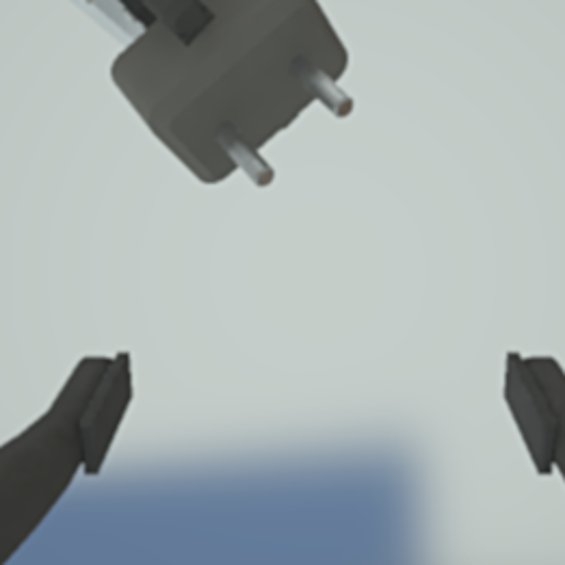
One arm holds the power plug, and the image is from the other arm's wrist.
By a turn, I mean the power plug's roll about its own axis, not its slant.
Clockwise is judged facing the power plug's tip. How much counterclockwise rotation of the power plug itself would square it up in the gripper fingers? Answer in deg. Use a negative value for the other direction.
6.7
